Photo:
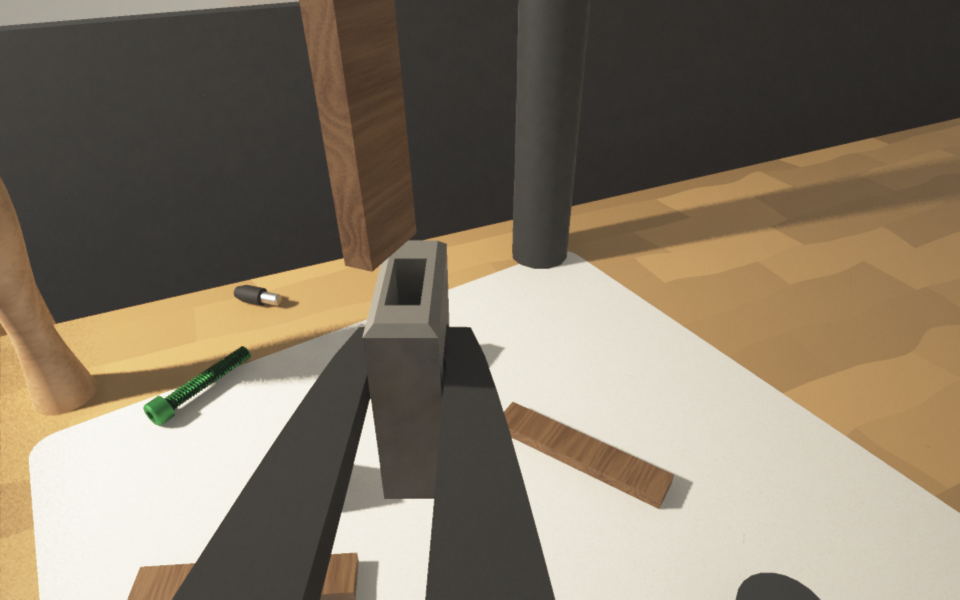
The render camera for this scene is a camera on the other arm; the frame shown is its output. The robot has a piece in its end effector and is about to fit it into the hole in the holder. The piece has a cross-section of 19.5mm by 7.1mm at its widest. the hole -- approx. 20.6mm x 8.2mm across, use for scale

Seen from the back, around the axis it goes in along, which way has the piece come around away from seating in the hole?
Clockwise

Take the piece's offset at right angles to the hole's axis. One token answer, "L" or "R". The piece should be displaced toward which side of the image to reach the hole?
R

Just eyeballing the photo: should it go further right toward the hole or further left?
It should go further right.

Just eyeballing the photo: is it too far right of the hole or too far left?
It's too far left.

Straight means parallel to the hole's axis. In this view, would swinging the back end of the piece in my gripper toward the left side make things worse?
Yes

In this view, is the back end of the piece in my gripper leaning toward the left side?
Yes

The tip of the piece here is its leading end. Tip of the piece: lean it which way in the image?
Left
